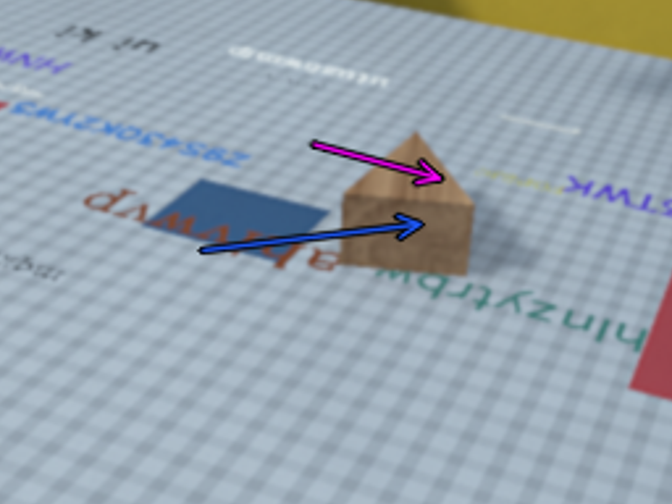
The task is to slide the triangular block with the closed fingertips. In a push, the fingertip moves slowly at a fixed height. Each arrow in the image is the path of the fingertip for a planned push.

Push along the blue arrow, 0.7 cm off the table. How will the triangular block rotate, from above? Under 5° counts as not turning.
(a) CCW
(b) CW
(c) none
a
